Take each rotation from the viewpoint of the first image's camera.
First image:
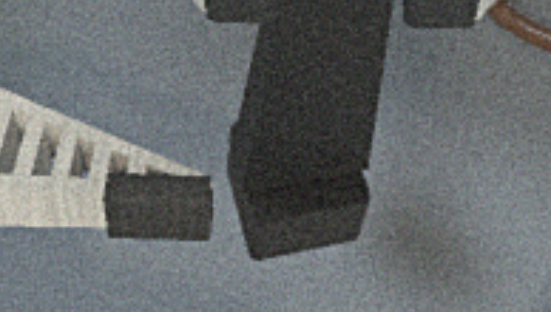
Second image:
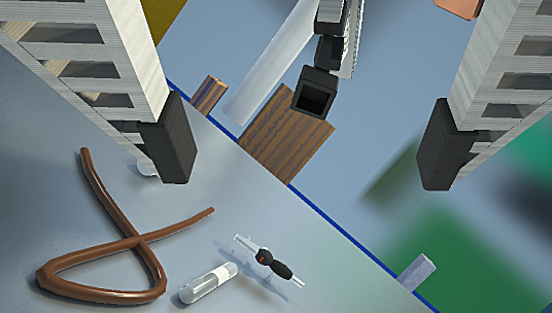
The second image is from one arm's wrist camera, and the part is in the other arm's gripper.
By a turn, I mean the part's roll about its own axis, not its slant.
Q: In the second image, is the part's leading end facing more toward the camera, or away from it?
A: Toward
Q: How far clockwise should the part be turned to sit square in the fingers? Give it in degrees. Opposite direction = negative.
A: 18
